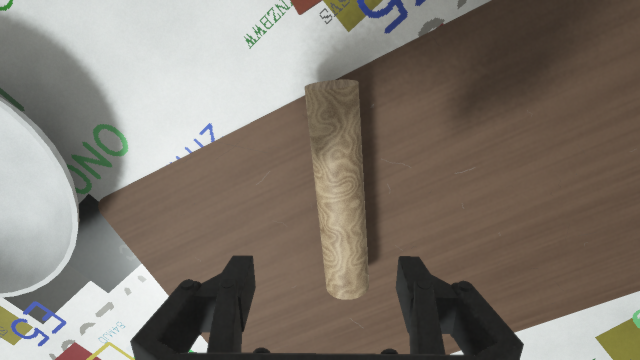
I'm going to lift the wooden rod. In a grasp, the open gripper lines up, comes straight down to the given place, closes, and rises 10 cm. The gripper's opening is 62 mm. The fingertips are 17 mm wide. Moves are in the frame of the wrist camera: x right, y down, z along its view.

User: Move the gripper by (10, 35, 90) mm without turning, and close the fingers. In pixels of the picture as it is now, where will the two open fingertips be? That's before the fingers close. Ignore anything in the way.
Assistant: (292, 291) and (384, 292)

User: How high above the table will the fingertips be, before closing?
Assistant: 10 mm

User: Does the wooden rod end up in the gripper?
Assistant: No.

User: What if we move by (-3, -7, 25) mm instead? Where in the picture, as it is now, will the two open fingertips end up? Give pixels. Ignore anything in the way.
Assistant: (257, 245) and (381, 245)

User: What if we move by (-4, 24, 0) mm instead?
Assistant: (244, 326) and (387, 327)
